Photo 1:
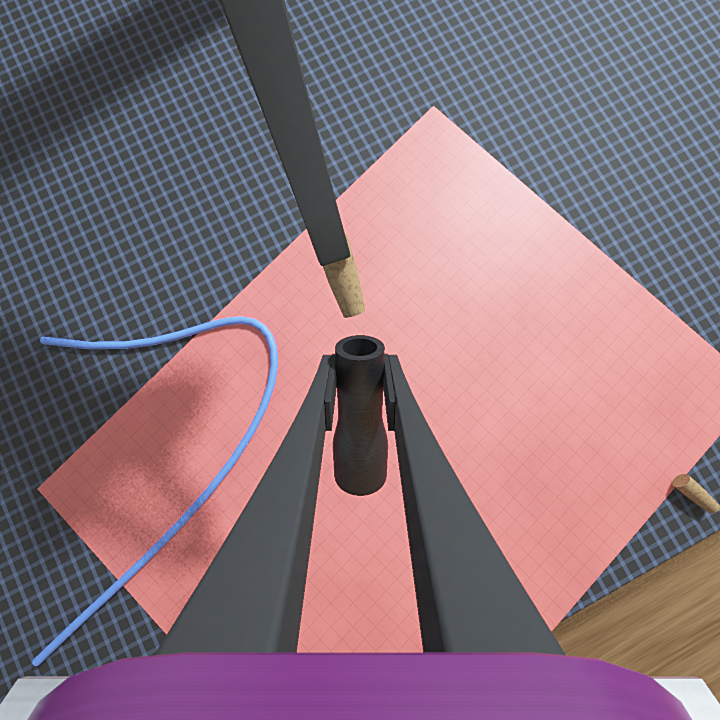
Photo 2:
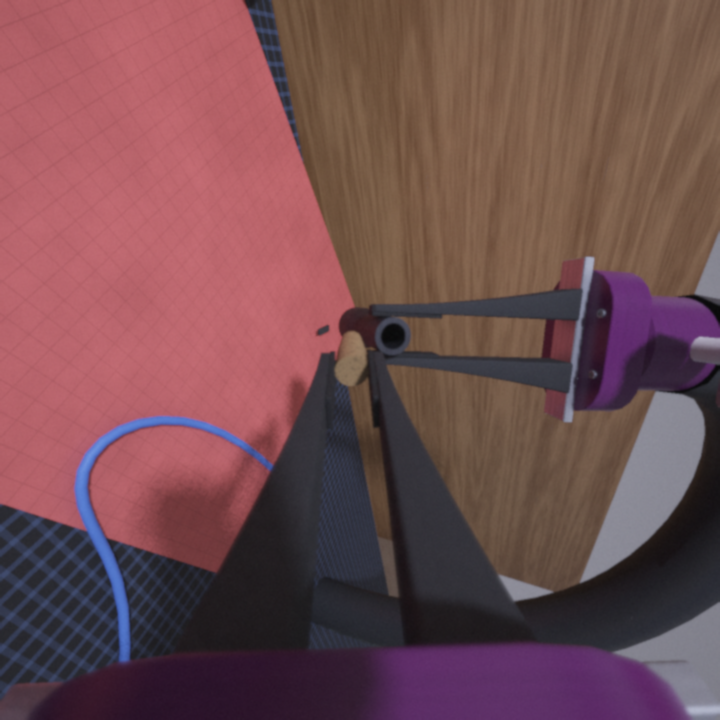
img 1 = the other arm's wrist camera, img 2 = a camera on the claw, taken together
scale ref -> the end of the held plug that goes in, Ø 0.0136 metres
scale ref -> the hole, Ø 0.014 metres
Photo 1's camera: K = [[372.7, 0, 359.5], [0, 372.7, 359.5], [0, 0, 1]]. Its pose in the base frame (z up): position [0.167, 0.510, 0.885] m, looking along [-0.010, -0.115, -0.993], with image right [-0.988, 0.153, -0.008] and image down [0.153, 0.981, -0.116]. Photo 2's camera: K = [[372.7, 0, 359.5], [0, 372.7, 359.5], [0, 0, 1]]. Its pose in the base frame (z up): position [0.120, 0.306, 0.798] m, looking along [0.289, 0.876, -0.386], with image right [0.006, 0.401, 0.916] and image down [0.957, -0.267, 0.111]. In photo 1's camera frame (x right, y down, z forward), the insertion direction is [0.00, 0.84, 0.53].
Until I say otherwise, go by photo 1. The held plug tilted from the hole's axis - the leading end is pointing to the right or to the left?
right
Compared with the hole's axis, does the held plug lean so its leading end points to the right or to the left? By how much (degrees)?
16.6 deg right
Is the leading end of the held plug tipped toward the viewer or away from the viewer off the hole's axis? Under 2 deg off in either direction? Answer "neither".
toward
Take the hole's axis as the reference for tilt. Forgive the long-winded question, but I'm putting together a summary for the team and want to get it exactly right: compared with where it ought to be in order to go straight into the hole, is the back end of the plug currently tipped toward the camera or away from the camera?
Away
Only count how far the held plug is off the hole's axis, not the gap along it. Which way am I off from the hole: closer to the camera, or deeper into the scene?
Deeper into the scene.
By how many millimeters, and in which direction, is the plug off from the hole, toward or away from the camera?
23.5 mm away from the camera
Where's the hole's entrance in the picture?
x=359, y=346
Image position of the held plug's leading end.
x=354, y=313
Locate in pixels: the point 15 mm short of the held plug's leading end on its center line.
x=344, y=281
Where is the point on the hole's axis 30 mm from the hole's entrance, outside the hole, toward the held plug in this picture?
x=359, y=274
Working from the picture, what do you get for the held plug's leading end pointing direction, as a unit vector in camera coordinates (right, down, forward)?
[0.29, 0.90, 0.32]
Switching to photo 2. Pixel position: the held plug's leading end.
x=351, y=340
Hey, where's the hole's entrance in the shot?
x=393, y=336
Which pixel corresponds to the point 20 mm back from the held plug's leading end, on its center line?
x=351, y=357
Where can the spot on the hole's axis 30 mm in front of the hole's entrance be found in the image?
x=416, y=342
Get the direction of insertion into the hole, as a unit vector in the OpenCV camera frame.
[-0.27, -0.16, 0.95]
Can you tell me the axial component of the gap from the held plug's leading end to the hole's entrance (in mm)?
3.5
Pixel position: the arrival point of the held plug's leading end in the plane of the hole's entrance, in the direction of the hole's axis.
x=349, y=339
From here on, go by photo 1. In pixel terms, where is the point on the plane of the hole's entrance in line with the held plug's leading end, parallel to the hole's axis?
x=354, y=320
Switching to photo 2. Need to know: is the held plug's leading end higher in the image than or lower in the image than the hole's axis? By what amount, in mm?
9.2 mm lower
